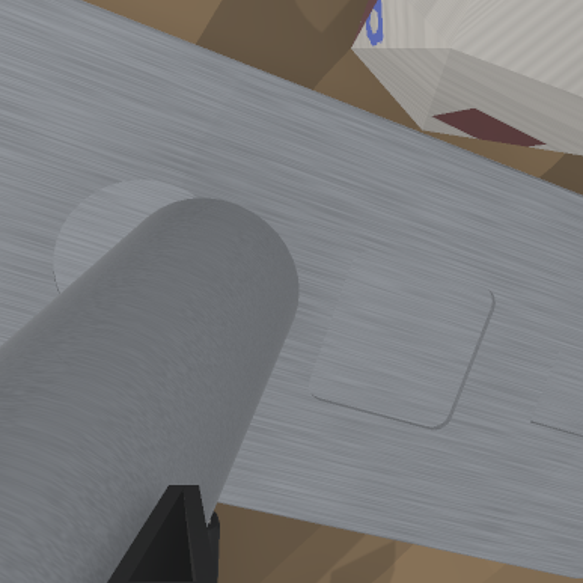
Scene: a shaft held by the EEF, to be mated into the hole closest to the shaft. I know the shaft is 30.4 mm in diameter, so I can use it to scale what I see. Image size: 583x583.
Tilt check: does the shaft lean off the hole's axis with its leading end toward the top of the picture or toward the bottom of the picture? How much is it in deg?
2.0° up
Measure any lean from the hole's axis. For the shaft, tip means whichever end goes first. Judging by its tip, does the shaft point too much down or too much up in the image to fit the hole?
up
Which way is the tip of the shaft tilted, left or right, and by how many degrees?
Right, 18.4 degrees
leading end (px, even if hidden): (212, 283)
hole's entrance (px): (146, 267)
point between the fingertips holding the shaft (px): (15, 556)
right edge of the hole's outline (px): (233, 261)
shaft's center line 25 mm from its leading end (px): (178, 331)
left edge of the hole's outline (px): (53, 274)
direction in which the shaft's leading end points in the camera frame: [0.00, -0.38, 0.93]
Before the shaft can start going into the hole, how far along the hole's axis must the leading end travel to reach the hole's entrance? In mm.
Hard to tell when looking along the axis: probably 7 to 28 mm. A look from the side would help.
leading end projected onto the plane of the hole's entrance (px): (204, 266)
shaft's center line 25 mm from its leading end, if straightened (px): (231, 323)
